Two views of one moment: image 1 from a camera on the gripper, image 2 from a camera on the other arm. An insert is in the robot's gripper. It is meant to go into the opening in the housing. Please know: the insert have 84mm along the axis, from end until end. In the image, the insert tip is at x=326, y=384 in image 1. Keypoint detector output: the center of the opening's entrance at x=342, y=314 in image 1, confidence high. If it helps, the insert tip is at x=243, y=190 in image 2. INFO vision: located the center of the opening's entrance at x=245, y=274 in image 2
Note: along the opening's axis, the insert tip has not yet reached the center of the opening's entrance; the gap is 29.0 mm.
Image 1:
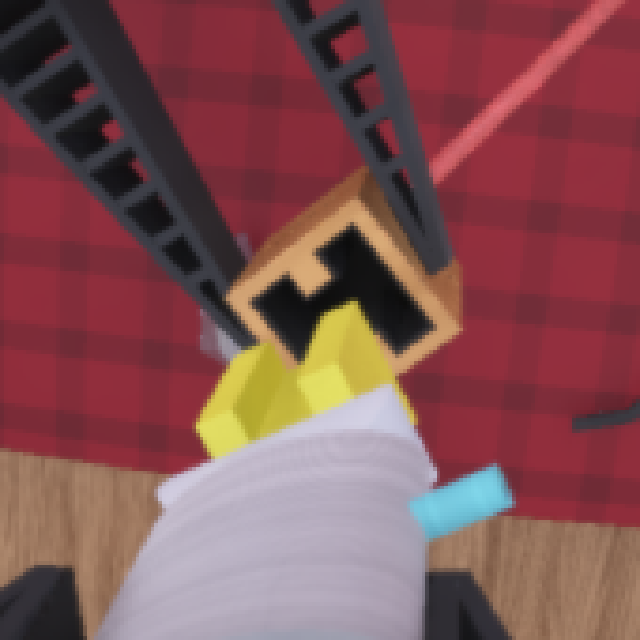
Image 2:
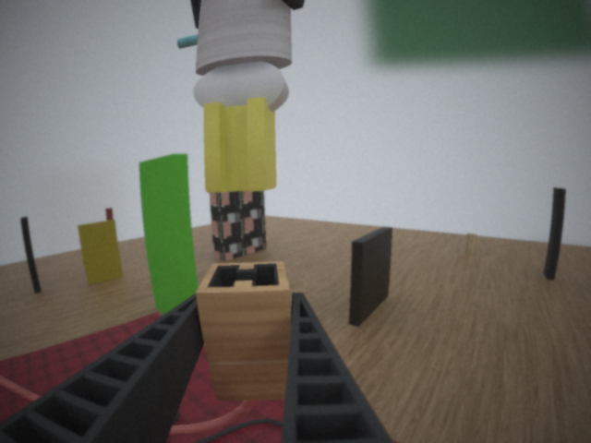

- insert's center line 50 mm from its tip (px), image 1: x=275, y=544
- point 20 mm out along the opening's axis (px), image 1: x=329, y=351
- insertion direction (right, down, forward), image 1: [0.04, -0.23, 0.97]
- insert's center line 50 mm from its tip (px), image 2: x=242, y=50
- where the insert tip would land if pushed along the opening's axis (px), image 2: x=248, y=272
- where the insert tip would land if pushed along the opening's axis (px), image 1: x=344, y=327
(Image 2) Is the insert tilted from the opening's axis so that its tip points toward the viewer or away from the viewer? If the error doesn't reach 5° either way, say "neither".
neither
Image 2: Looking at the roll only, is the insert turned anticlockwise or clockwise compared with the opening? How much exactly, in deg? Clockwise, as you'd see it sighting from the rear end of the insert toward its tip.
clockwise, 11.8°
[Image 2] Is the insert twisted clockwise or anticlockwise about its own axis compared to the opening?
clockwise
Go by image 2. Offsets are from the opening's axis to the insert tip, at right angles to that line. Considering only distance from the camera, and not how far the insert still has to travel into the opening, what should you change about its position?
Move it closer to the camera
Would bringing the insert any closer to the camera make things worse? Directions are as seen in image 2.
No
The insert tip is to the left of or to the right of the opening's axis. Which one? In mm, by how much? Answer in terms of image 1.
right, 1.1 mm
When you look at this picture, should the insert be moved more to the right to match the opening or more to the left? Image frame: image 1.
left
